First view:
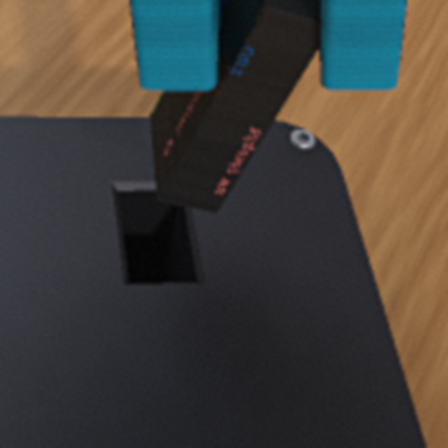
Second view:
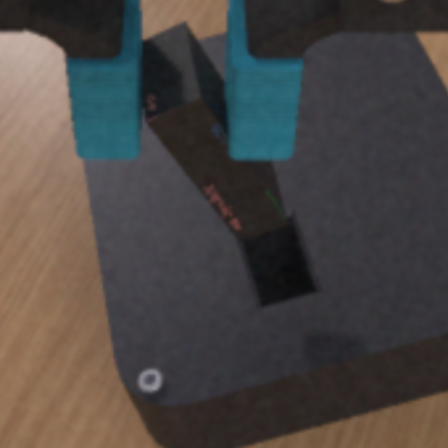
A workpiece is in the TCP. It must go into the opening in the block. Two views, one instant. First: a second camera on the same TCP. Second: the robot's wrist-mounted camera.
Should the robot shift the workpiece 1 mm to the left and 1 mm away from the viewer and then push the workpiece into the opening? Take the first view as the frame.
No. Swing the workpiece's upper end 13° to the left and 5° toward the viewer, pivoting on its leading end. Turn it 4° anticlockwise, as seen from its upper end. Then make that move, and push it straight in.
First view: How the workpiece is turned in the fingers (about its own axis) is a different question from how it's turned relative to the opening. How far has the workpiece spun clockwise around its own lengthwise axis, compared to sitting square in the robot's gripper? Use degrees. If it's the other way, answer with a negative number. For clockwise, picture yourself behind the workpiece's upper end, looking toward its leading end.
-8
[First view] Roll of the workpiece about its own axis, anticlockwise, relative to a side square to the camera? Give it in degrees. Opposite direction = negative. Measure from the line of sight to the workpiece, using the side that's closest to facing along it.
25
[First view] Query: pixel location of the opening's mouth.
(157,231)
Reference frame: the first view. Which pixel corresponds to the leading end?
(181,163)
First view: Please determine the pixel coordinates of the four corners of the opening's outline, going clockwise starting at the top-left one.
(117,186), (182,186), (198,278), (129,280)
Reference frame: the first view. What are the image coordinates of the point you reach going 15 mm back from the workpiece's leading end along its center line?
(227,85)
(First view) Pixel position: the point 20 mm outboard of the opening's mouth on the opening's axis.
(177,135)
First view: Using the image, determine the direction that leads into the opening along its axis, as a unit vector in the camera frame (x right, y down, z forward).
[-0.20, 0.72, 0.67]
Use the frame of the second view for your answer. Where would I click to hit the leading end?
(255,195)
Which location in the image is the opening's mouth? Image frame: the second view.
(276,257)
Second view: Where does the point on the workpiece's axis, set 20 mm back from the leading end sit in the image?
(205,125)
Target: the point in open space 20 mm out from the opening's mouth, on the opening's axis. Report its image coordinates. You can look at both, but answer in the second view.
(260,185)
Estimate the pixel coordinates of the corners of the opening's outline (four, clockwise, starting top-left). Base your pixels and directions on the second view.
(238,227), (290,213), (316,289), (260,304)
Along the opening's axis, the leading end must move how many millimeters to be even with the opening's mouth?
16 mm
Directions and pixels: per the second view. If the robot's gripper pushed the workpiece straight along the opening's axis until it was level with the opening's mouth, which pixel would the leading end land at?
(268,252)
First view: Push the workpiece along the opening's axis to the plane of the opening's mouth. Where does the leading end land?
(165,239)
